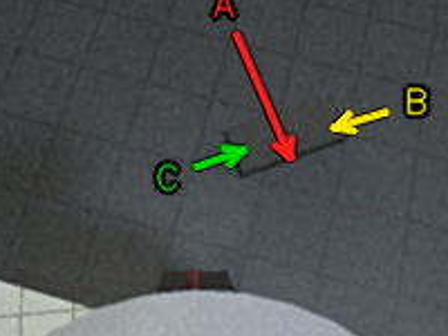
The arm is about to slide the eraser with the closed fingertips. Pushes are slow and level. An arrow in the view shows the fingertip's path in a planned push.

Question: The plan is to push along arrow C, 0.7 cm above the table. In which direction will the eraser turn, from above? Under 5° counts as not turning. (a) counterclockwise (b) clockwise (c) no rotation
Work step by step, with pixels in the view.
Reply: The push goes from [196, 167] to [243, 150].
In the view, it goes mostly right.
The center of mass is at [286, 136].
The push's line passes through the center of mass.
Pushing right, through the center of mass, slides it with almost no turn.
Answer: c
